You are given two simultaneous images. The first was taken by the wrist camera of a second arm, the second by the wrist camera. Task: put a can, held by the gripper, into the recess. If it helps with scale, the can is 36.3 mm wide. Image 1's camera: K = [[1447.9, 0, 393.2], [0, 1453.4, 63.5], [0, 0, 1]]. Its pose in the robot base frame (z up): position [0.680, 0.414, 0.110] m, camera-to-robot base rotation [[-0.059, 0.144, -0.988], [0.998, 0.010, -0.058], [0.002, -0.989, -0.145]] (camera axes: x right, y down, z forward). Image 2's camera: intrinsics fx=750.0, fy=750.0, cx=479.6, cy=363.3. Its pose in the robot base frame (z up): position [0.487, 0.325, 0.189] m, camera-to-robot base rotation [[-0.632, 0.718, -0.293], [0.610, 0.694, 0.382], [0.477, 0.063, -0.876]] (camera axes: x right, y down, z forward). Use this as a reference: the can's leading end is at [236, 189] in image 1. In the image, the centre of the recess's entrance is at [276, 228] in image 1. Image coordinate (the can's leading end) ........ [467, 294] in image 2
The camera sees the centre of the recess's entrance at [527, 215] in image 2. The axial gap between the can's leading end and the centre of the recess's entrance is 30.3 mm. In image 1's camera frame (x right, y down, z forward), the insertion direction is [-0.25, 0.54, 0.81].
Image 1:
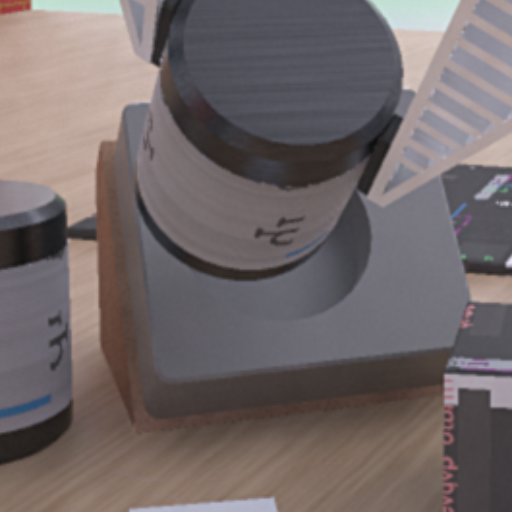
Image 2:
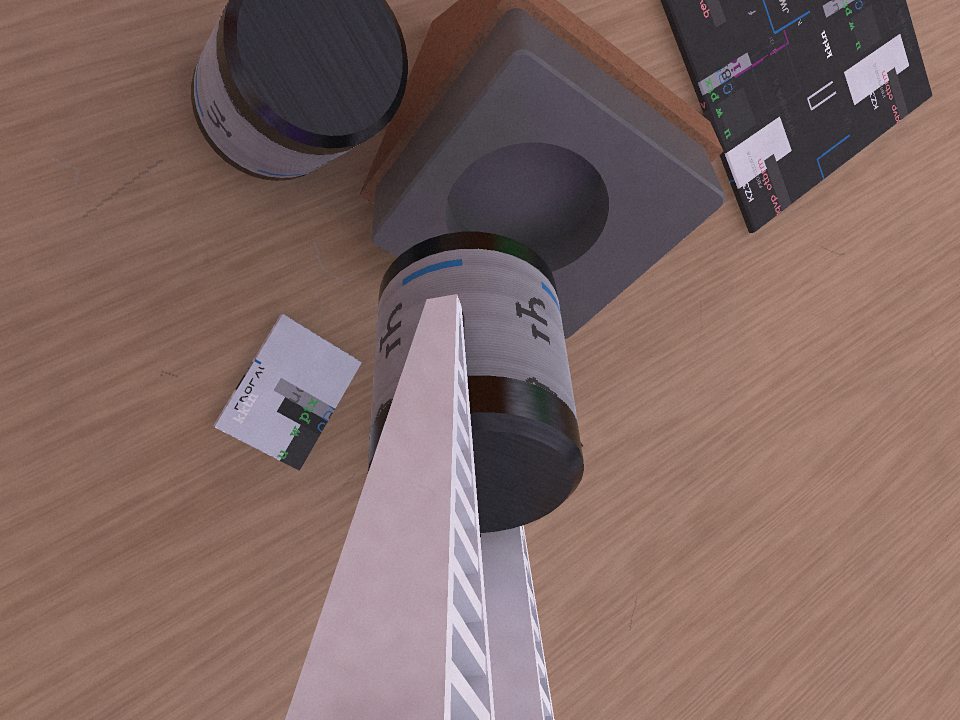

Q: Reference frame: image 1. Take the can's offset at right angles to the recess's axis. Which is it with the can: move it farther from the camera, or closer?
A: Move it farther from the camera, 12 mm.
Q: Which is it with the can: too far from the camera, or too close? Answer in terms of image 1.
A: Too close to the camera, 12 mm.
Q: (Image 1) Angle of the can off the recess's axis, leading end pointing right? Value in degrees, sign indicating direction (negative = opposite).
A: -1.3
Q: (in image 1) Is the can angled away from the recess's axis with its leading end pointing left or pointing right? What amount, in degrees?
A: 1.3° left
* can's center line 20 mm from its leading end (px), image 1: [257, 134]
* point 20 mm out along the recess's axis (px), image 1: [295, 180]
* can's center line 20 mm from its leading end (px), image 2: [471, 368]
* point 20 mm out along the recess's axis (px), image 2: [534, 271]
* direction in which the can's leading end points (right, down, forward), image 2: [-0.04, -0.76, 0.65]
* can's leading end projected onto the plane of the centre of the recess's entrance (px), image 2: [464, 205]
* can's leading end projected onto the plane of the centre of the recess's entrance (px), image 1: [211, 263]
